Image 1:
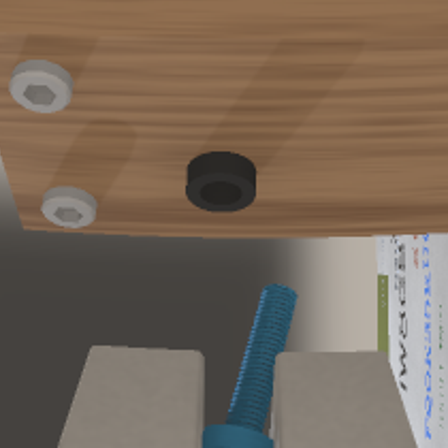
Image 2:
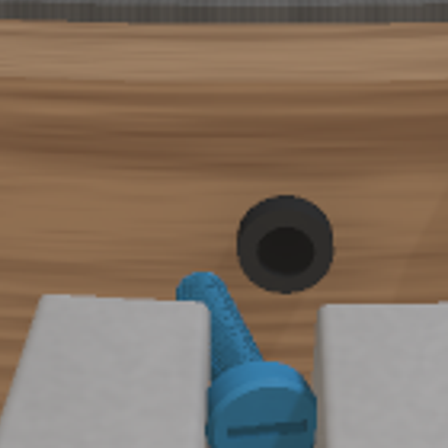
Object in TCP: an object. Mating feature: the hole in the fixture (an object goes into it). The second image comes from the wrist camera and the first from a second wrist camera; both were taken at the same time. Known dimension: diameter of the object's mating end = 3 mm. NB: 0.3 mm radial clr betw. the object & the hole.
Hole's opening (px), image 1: (220, 193)
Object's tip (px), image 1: (280, 292)
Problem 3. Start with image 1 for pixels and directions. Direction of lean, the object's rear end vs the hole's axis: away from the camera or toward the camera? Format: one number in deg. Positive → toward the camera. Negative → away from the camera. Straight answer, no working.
1
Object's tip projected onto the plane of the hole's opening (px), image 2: (205, 230)
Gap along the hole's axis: 9 mm
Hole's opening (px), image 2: (285, 252)
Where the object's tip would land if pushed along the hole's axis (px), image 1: (278, 203)
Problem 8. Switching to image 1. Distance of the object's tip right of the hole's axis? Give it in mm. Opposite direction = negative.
5
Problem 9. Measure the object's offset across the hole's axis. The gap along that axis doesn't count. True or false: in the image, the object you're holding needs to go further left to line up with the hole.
True
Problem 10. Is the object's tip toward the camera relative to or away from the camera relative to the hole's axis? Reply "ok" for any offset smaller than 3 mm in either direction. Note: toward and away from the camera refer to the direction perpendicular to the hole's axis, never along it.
ok
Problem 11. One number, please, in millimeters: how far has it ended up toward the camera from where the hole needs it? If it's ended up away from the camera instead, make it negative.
-2 mm
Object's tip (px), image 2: (200, 292)
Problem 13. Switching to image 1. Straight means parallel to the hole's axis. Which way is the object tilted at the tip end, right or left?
Right
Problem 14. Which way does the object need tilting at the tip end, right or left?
Left
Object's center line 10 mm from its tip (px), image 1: (252, 397)
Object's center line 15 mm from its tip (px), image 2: (262, 421)
